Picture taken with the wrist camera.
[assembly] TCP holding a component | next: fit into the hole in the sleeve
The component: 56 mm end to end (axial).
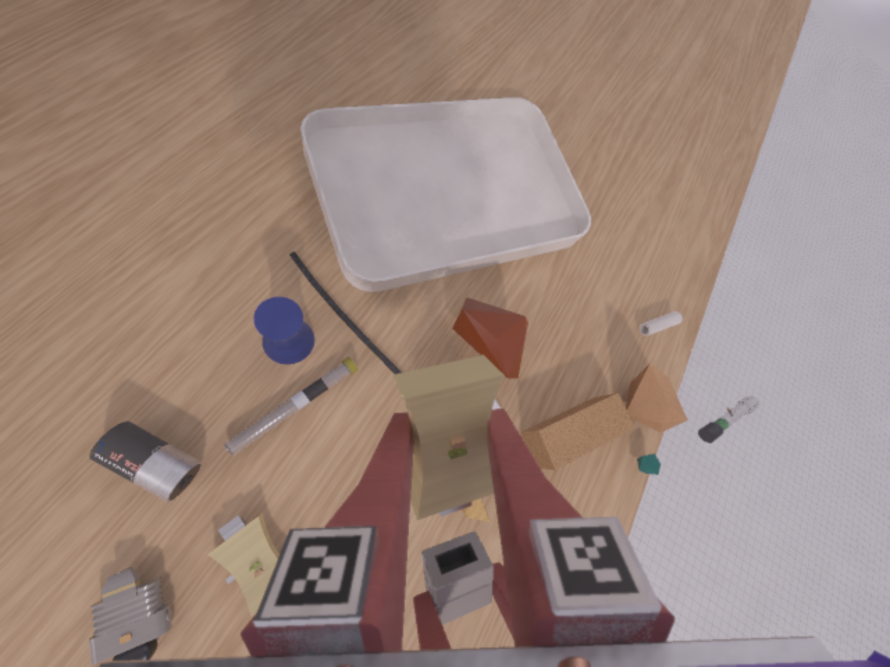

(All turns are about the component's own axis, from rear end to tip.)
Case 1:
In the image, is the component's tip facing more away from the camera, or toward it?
Away

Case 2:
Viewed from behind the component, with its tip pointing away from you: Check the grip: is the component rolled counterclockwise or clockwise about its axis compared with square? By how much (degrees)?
20 deg counterclockwise

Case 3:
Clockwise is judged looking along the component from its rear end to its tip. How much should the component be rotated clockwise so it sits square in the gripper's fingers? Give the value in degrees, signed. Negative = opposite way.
20

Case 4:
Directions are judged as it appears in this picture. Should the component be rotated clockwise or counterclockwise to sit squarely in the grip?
Clockwise

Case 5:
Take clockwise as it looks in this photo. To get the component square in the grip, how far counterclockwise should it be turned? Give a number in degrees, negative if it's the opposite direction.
-20
